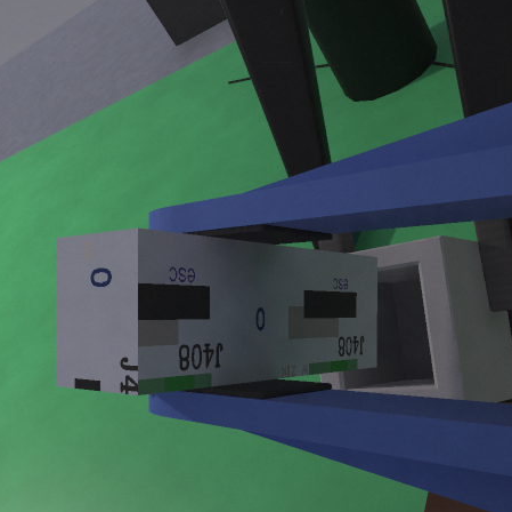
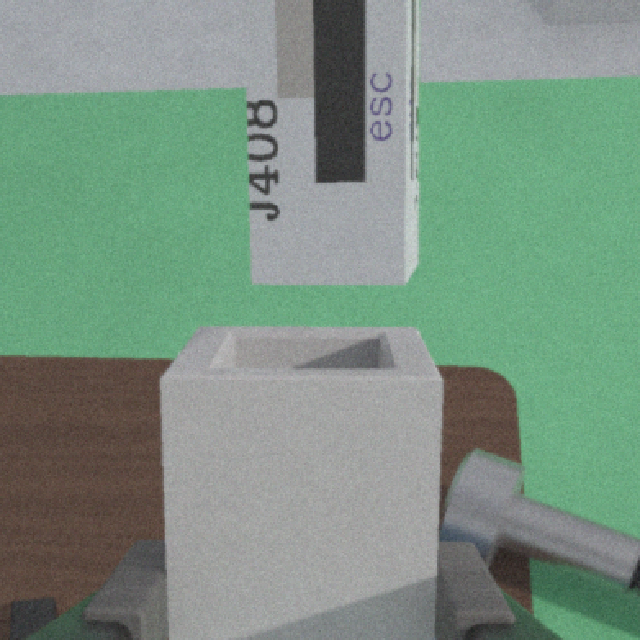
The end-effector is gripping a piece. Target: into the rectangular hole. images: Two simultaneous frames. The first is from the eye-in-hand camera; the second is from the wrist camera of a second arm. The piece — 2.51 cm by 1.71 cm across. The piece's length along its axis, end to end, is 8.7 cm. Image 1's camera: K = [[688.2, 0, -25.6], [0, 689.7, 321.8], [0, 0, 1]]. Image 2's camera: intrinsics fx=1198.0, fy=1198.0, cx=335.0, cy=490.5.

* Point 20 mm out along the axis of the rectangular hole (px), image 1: (340, 331)
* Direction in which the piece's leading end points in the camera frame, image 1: [0.78, -0.01, 0.63]
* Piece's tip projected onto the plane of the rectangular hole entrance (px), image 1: (357, 312)
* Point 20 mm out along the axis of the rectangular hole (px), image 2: (305, 185)
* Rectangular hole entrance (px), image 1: (378, 329)
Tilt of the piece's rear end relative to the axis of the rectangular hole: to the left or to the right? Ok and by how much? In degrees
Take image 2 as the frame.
Left, 1°
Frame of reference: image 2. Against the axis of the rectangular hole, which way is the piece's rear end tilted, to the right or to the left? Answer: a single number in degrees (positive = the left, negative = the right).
+1
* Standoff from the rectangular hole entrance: 10 mm
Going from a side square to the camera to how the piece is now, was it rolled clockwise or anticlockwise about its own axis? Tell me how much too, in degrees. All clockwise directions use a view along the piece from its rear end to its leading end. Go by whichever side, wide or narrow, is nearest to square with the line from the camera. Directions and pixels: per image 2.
Clockwise, 7°
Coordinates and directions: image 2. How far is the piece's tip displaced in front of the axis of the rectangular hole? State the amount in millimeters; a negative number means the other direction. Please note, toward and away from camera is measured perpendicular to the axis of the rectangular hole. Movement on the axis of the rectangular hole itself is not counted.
+5
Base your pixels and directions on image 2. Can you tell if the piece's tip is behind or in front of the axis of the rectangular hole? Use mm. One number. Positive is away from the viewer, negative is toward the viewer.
-5
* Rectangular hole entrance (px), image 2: (305, 348)
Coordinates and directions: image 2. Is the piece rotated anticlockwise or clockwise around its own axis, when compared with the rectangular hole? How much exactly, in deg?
Clockwise, 7°
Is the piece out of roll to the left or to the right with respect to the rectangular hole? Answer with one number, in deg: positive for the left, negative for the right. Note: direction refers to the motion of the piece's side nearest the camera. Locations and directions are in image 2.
+7
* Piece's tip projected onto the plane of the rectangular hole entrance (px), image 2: (340, 354)
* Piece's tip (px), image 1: (338, 312)
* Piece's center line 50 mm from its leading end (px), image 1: (221, 312)
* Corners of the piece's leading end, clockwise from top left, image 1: (302, 261), (377, 257), (376, 367), (302, 362)
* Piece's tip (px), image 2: (341, 273)
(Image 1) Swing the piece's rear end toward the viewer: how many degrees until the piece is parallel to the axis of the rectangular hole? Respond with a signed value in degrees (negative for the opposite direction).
-1
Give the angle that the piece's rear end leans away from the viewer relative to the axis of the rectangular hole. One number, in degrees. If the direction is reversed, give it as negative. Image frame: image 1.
-1
